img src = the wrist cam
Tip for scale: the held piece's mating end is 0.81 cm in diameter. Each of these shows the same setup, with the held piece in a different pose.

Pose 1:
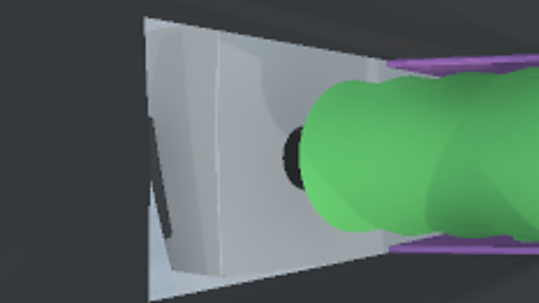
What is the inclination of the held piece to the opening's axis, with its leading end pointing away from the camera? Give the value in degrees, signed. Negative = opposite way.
0
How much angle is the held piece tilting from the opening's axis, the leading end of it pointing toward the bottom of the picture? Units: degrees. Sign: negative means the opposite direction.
0

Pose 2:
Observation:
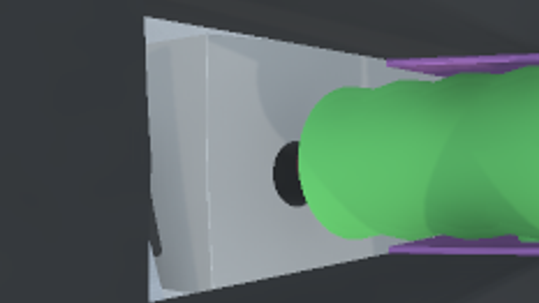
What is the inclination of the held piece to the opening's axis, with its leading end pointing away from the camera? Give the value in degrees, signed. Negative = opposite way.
0
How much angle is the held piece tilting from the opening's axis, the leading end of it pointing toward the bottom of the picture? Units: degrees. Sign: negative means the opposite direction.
2
